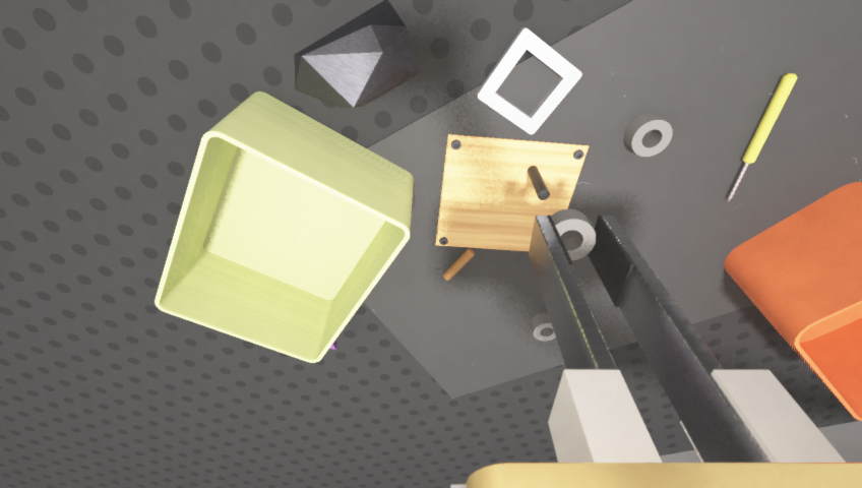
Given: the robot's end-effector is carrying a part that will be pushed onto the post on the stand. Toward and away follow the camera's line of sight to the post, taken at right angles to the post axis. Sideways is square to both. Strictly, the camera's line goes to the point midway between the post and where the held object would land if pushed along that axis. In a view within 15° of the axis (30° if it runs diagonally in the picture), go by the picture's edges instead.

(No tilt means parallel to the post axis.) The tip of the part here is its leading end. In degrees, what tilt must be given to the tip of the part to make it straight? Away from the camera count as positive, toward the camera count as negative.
-10.4°

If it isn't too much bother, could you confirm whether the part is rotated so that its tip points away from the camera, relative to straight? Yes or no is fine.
Yes

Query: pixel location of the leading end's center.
(566, 229)

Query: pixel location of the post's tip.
(544, 195)

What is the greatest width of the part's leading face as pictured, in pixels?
47

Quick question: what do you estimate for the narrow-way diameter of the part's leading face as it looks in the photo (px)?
39

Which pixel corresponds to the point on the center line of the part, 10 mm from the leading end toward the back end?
(570, 238)

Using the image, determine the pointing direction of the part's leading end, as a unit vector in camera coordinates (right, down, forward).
[0.10, -0.47, 0.88]

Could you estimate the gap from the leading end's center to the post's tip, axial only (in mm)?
34.7

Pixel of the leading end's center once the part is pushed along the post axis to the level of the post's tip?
(550, 195)

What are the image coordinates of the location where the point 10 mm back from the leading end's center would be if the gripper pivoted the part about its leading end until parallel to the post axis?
(571, 240)
